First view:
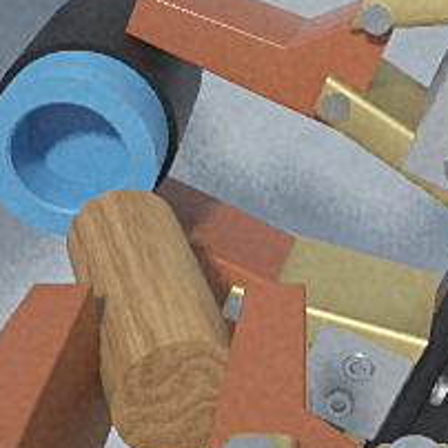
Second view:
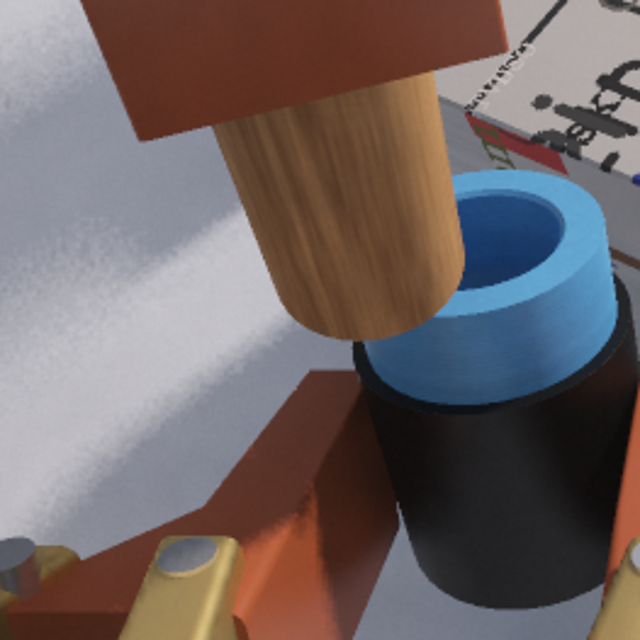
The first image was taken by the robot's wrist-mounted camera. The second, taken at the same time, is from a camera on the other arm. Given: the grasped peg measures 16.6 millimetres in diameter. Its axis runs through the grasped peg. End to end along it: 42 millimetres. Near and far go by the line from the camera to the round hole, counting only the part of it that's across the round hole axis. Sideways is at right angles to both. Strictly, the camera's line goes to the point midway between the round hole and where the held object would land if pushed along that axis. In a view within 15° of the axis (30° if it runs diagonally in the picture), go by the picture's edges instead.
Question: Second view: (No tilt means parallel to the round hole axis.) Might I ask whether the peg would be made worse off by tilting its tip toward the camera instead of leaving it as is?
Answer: No
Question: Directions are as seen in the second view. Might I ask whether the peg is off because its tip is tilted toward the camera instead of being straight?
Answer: No
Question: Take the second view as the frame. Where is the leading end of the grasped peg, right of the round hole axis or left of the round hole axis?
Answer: left
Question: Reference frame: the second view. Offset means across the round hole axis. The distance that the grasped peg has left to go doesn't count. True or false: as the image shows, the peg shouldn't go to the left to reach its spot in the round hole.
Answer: True
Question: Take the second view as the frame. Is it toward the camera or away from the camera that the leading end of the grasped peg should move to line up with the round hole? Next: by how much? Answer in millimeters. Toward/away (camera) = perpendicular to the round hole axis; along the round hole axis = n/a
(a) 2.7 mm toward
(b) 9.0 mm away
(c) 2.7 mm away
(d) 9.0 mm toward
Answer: b
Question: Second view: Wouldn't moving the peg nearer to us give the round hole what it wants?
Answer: No
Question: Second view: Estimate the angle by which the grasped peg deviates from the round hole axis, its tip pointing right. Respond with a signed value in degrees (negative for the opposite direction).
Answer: -1
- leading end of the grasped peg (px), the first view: (124, 239)
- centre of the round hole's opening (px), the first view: (68, 159)
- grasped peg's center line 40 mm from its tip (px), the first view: (180, 393)
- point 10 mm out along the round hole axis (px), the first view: (51, 189)
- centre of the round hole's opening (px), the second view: (474, 237)
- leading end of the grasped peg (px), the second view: (370, 263)
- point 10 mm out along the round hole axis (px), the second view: (455, 150)
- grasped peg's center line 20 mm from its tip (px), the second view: (328, 112)
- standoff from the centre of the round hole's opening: 5.4 mm
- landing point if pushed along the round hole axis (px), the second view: (384, 311)
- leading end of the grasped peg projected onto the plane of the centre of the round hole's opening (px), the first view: (131, 222)
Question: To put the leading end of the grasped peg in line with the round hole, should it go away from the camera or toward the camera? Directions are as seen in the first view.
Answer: toward
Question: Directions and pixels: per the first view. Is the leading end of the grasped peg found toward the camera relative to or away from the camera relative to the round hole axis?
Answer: away
